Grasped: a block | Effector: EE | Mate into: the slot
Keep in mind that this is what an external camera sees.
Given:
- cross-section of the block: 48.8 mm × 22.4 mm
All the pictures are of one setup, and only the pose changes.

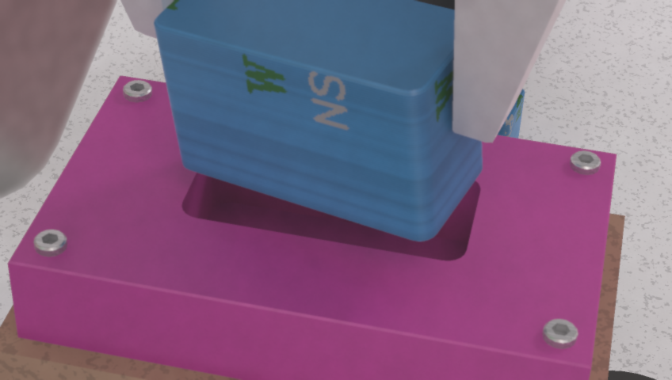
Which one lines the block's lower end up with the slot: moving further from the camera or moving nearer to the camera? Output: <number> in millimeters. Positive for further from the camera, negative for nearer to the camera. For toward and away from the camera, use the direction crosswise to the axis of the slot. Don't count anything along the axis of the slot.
3
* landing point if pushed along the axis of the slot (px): [328, 207]

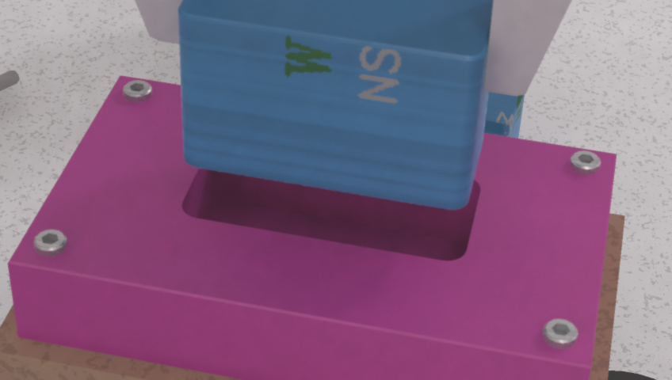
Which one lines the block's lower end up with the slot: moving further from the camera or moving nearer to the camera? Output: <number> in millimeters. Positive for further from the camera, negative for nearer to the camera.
0
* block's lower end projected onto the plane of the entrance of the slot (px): [332, 196]
